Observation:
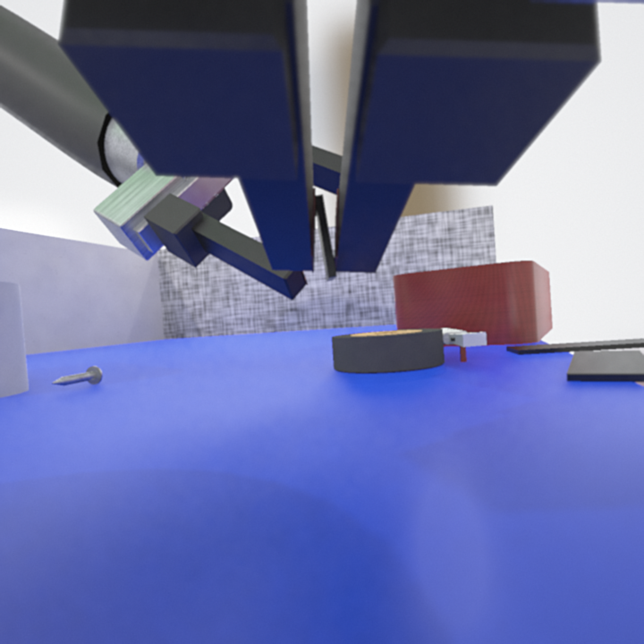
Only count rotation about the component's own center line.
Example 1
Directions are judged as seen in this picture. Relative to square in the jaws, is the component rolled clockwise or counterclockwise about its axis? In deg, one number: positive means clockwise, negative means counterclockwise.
-12
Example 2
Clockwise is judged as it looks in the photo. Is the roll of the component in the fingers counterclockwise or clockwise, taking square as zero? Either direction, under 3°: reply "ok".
counterclockwise
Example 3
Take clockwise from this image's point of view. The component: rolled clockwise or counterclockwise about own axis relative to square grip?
counterclockwise
